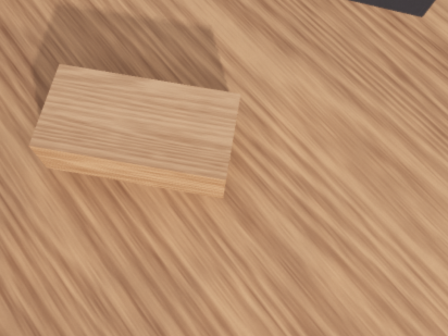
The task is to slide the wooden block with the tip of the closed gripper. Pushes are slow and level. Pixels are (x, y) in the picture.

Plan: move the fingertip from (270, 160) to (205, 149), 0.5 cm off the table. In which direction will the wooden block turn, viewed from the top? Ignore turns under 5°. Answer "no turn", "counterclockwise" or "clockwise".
no turn
